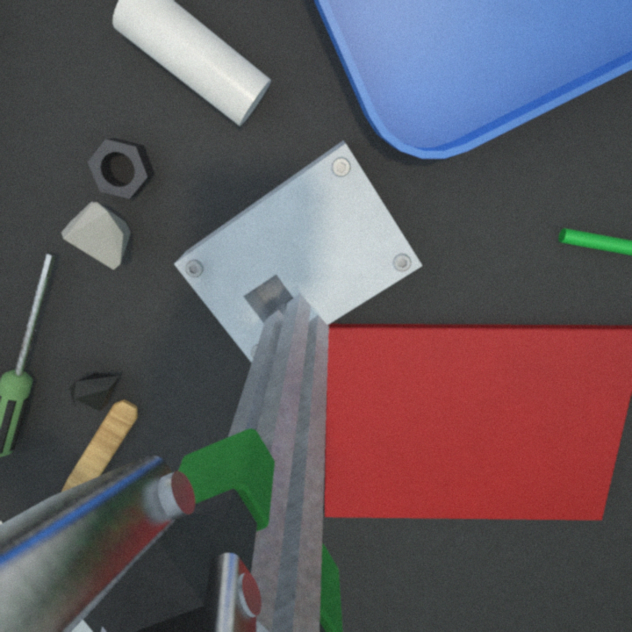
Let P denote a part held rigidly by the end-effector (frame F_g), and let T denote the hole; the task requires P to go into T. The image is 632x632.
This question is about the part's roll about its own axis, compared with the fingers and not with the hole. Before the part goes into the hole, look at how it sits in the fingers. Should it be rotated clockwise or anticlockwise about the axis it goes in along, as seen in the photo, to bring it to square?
It should be rotated clockwise.
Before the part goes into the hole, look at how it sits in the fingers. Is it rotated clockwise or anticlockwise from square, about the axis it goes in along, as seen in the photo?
It's rotated anticlockwise from square.
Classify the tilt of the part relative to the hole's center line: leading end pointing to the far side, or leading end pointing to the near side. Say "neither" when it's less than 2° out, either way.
neither
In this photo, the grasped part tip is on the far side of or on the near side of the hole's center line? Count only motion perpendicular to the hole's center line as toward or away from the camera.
near side
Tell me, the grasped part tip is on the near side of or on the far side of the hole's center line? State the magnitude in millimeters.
3.3 mm to the near side
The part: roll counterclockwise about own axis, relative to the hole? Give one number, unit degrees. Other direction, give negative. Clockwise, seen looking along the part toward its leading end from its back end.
5
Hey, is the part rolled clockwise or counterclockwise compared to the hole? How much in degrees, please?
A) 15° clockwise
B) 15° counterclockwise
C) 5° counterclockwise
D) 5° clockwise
C
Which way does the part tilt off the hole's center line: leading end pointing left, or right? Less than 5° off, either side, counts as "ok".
ok
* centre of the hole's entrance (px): [271, 301]
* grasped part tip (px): [297, 322]
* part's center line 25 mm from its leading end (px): [291, 354]
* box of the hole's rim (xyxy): [242, 274, 299, 327]
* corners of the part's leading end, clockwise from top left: [265, 319], [300, 293], [328, 326], [294, 351]
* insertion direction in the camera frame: [0.02, -0.36, 0.93]
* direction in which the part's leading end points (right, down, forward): [0.04, -0.37, 0.93]
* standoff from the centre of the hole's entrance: 25.9 mm
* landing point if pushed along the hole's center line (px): [299, 298]
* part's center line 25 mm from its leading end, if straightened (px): [293, 353]
